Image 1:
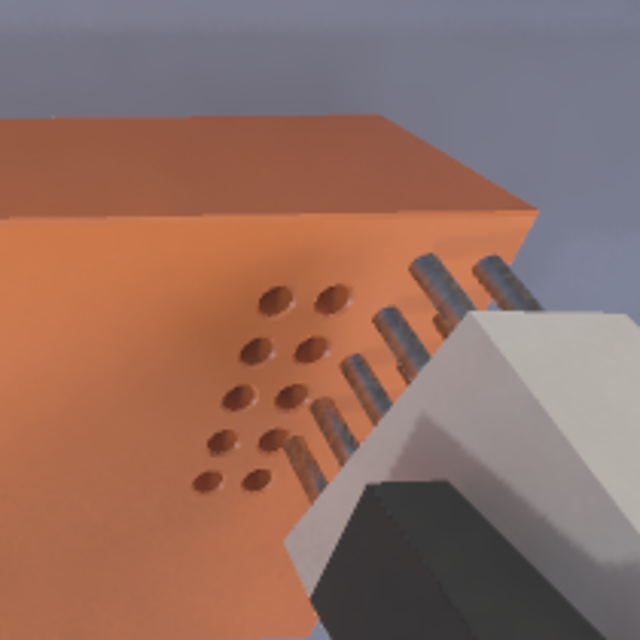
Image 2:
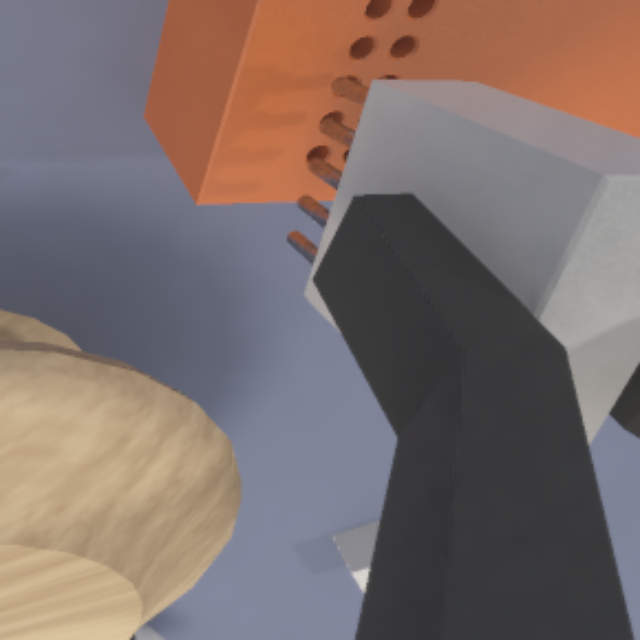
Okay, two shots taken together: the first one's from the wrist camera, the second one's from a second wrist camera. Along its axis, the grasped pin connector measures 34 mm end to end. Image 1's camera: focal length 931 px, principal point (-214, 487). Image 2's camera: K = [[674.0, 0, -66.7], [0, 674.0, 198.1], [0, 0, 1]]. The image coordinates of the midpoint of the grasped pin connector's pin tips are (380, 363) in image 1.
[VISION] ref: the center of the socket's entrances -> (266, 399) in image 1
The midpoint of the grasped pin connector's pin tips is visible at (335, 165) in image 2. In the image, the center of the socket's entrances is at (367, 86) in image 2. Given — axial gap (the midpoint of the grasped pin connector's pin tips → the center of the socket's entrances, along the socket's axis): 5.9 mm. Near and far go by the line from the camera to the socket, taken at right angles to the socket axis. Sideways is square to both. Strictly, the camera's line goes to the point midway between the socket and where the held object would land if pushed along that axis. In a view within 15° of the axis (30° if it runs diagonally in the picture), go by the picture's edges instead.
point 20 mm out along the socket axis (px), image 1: (381, 544)
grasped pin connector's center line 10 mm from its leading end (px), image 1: (437, 452)
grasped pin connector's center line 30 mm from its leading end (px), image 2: (549, 302)
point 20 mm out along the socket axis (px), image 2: (480, 180)
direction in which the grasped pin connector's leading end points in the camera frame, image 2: [-0.06, -0.43, 0.90]
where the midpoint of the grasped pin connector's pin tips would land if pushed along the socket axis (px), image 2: (311, 139)
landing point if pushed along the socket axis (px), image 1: (344, 327)

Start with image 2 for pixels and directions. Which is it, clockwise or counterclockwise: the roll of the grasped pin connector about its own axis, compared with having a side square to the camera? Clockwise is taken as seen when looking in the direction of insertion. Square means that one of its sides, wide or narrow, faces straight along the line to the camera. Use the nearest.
counterclockwise

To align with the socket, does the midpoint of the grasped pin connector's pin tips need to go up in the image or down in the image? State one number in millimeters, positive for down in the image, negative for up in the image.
-9

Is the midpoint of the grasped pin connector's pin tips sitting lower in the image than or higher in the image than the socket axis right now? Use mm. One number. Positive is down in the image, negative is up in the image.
9

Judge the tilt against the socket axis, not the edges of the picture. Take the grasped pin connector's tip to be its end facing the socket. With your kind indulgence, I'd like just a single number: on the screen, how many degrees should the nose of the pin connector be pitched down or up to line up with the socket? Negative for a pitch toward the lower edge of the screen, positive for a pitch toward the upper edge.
+9°

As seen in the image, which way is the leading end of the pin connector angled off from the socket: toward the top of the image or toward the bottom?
bottom

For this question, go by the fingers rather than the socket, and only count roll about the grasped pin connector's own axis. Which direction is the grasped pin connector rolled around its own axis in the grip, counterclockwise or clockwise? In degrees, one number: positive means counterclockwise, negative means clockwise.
-2

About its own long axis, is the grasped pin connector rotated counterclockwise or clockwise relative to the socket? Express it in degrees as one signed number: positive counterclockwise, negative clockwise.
-3

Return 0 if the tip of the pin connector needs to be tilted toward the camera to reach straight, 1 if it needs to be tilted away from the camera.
0

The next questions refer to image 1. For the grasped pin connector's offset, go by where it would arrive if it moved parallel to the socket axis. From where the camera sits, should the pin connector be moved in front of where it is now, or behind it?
behind

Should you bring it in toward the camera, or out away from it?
Out away from it

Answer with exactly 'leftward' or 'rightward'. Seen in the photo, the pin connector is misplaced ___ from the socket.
rightward

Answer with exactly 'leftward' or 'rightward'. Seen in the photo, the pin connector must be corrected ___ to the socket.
leftward
